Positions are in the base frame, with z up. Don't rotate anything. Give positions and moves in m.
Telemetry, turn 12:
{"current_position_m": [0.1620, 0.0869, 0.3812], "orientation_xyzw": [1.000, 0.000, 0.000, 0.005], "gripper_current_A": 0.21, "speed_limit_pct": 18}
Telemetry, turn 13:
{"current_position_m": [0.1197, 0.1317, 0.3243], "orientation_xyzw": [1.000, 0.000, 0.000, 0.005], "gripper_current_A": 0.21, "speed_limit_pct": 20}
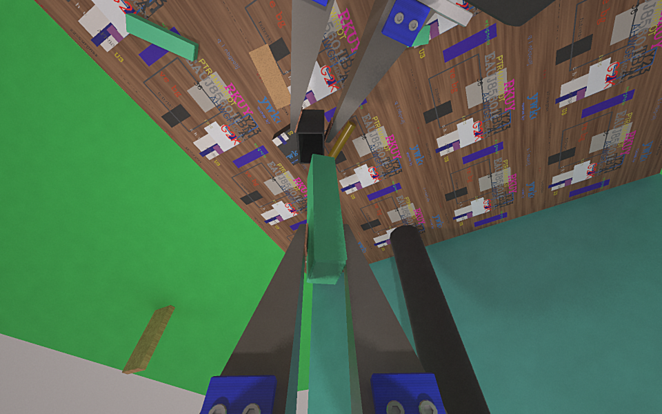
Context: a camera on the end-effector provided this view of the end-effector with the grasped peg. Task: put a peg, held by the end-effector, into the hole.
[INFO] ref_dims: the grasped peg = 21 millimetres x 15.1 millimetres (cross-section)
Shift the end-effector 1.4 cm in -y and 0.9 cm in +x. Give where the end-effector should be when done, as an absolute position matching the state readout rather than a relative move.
[0.1287, 0.1177, 0.3243]
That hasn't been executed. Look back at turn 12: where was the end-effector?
[0.1620, 0.0869, 0.3812]
